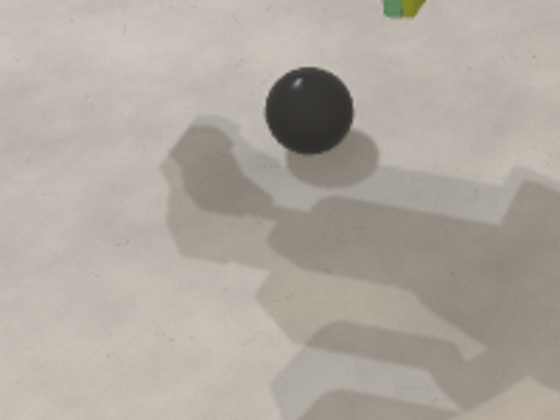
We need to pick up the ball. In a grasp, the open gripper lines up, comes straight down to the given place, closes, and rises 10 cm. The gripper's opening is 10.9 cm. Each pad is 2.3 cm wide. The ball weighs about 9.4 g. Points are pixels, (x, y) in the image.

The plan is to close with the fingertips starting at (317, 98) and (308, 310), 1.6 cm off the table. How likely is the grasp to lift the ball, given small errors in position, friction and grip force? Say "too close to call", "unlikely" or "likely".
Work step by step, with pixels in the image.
Way in: a finger hits the ball at (306, 68).
Answer: unlikely
